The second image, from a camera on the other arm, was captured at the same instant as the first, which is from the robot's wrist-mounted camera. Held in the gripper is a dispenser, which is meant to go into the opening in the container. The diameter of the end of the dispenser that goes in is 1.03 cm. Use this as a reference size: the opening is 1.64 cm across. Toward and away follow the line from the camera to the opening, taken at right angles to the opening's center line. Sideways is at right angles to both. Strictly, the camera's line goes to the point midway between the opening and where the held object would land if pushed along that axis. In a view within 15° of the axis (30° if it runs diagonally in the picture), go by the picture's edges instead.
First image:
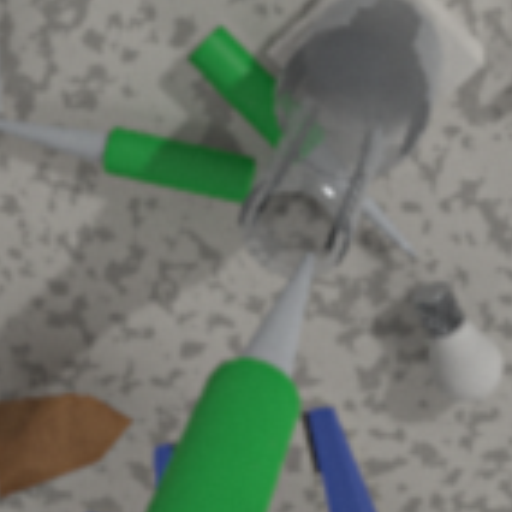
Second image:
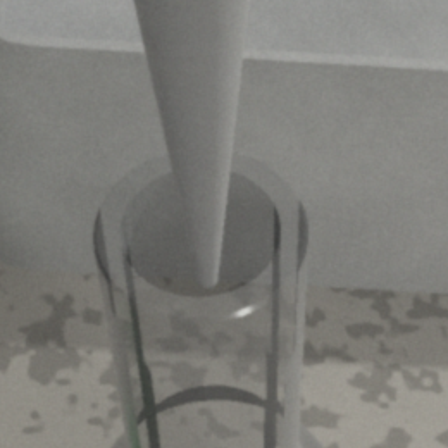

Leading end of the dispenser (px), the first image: (309, 256)
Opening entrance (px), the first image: (294, 229)
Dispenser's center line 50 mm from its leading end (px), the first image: (250, 404)
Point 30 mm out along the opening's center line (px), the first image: (258, 307)
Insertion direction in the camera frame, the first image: [0.09, -0.38, 0.92]
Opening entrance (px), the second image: (199, 229)
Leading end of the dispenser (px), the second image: (207, 279)
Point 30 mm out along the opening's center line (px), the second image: (187, 21)
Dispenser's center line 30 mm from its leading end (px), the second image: (195, 74)
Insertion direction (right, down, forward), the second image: [0.10, 0.56, 0.82]
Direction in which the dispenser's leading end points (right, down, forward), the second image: [0.10, 0.56, 0.82]
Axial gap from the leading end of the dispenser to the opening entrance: 0.2 mm
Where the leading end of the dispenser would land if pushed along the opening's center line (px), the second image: (207, 280)
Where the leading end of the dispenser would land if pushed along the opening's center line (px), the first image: (310, 256)
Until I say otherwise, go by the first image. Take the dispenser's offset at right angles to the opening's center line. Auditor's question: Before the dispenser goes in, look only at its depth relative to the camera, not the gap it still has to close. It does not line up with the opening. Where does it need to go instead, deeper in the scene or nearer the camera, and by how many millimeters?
Nearer the camera, 3.9 mm
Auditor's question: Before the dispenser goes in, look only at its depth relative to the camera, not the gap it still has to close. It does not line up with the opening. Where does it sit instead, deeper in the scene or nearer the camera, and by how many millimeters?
Deeper in the scene, 3.9 mm
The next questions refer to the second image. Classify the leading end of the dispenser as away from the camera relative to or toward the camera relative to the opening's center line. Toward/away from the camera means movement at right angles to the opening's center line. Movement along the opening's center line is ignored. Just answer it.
Toward
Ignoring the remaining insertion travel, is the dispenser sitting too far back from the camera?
No.
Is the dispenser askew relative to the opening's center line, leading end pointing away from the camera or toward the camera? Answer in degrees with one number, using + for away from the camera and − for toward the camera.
0
